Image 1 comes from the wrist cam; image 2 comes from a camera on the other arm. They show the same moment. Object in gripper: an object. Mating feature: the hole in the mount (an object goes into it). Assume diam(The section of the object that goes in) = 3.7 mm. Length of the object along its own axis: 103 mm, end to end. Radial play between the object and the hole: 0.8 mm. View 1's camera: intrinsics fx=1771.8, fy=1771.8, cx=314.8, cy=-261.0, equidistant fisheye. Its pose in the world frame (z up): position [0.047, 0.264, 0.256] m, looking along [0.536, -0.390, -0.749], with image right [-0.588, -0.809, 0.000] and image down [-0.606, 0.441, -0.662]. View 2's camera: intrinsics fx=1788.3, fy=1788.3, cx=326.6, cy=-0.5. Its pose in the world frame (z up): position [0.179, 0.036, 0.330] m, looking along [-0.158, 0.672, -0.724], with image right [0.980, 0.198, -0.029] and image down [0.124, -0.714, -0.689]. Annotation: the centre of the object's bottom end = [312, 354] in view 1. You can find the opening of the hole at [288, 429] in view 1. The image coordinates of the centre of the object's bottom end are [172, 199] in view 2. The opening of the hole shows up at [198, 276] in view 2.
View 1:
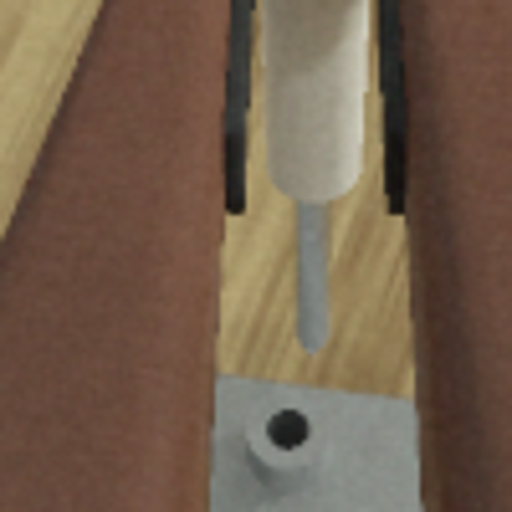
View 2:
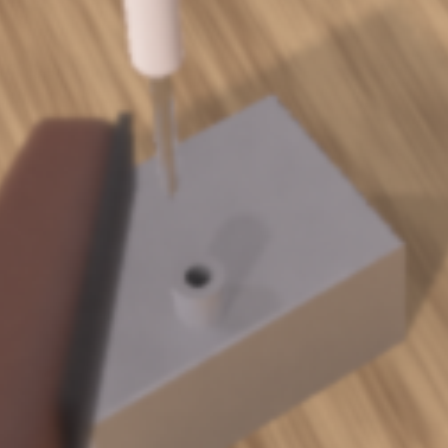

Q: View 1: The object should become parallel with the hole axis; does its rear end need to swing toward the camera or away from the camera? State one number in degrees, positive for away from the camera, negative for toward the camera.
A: -3
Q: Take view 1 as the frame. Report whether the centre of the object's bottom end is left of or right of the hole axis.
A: Right
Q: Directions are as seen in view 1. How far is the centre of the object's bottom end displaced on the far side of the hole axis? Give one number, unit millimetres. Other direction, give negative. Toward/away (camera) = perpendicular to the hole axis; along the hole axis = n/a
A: -0.4
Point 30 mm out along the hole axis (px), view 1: [284, 339]
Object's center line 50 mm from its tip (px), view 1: [313, 109]
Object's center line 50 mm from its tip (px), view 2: [154, 20]
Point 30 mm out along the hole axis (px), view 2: [184, 179]
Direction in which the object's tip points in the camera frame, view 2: [-0.01, 0.65, 0.76]
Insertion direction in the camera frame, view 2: [0.03, 0.69, 0.72]
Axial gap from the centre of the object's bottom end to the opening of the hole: 26.5 mm
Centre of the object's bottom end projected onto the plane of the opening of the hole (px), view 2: [185, 284]
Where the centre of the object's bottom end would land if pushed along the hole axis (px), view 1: [312, 431]
